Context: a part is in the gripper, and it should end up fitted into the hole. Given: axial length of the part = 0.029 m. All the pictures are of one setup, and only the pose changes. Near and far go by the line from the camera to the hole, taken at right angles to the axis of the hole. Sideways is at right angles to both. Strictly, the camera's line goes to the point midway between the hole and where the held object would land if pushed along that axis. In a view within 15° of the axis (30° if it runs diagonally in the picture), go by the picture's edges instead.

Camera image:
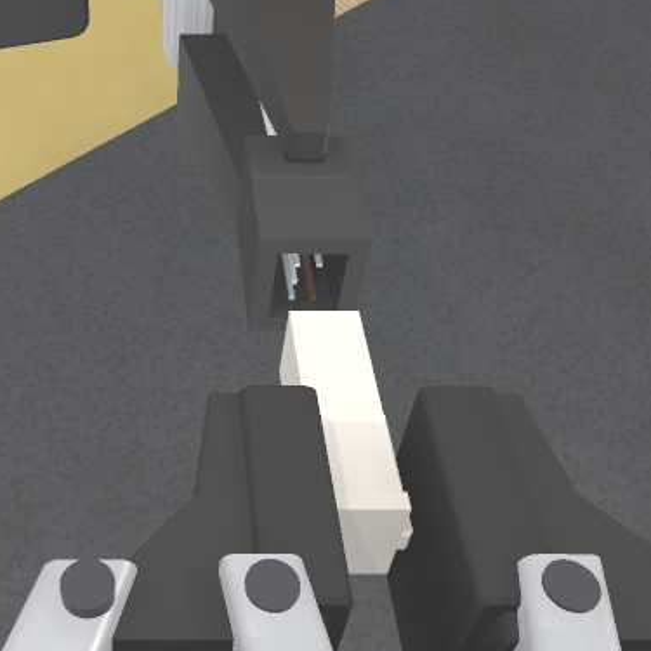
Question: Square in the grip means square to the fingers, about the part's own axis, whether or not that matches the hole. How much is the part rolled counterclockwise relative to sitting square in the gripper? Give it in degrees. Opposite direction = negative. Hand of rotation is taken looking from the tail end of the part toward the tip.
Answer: 0
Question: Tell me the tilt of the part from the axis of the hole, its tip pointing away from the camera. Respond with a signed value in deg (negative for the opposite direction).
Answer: 0
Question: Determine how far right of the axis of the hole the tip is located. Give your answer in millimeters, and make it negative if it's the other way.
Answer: 0
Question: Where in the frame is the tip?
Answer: (317, 340)

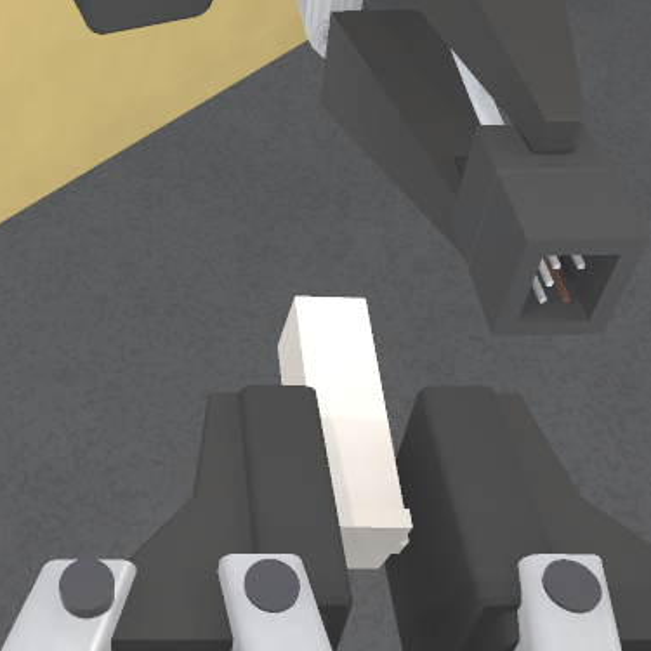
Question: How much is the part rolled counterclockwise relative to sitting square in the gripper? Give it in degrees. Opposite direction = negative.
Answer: -3
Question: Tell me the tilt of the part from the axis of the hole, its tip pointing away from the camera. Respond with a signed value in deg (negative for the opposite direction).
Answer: -9
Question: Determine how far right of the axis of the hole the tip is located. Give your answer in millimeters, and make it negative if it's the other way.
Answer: -29
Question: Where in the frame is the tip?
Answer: (319, 321)

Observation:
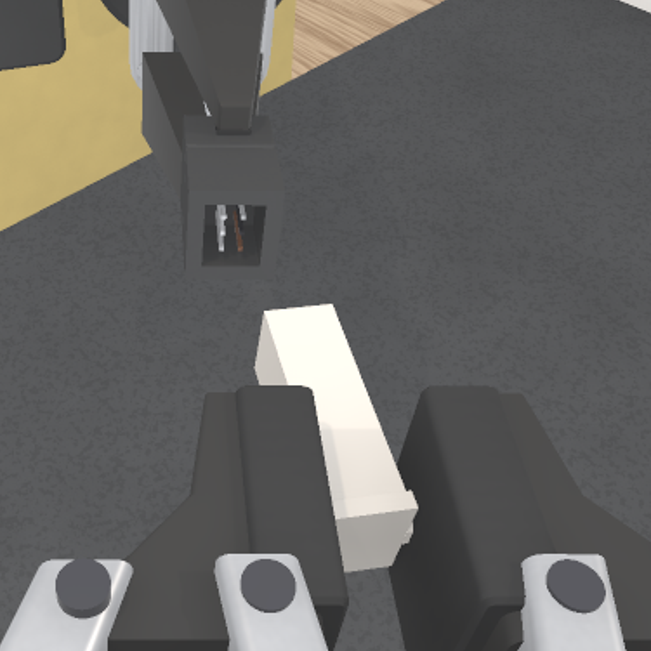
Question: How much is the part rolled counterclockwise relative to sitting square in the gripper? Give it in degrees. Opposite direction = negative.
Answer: -1
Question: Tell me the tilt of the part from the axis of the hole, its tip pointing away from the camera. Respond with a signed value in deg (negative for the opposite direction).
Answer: -9
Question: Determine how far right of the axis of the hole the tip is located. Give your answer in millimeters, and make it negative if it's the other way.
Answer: +6
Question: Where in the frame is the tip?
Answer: (291, 335)

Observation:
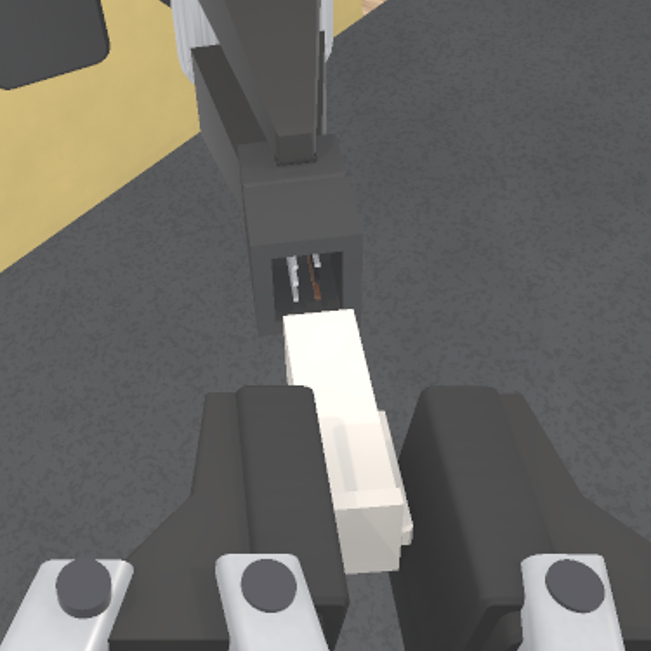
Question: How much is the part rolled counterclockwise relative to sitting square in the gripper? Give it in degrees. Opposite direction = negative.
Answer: +9
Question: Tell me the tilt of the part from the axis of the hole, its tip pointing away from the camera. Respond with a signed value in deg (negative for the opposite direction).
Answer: 0
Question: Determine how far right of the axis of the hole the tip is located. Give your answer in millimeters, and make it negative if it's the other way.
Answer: 0
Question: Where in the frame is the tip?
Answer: (318, 341)

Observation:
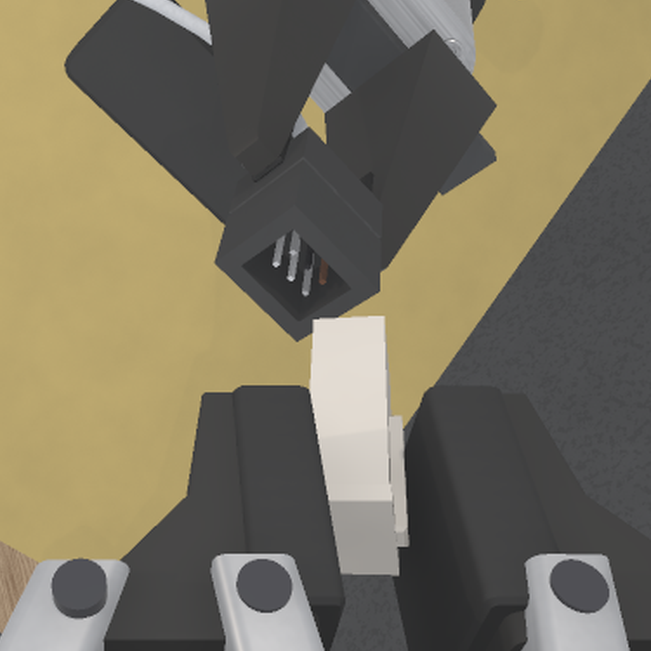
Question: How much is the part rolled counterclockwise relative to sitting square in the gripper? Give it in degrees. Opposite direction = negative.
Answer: +14
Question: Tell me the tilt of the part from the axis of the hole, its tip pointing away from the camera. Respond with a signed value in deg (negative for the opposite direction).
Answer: -4
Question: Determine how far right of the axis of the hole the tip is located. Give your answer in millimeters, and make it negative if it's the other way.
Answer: +8
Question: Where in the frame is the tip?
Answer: (352, 348)

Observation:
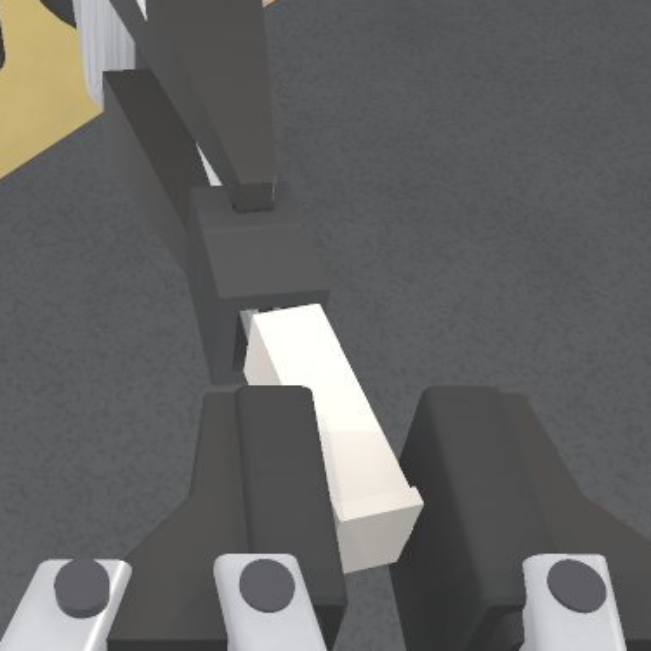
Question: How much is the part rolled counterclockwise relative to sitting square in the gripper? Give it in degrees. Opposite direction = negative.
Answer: -1
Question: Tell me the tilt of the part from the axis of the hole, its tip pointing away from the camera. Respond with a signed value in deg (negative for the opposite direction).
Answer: -5
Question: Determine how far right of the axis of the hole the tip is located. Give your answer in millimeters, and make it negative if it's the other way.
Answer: +1
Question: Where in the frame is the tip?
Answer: (279, 336)
